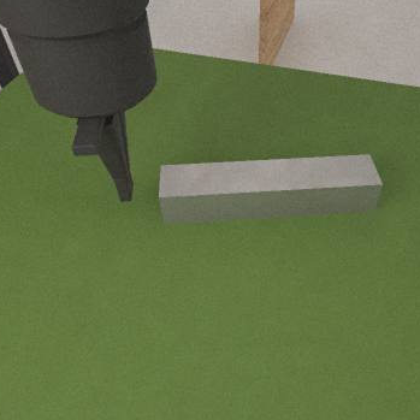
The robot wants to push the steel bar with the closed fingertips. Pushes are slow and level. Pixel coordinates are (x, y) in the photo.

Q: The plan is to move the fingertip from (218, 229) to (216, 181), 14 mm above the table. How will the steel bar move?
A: It slides, and turns clockwise by about 25° (seen from above).

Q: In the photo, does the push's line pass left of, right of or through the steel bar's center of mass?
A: Left of it
